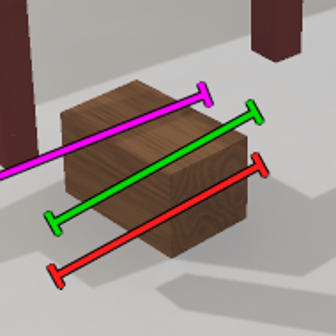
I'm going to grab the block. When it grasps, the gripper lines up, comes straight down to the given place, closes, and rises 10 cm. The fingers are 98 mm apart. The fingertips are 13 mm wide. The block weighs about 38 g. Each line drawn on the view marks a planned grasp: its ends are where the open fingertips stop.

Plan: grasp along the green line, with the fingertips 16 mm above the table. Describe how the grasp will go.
It's held firmly, and lifts cleanly.
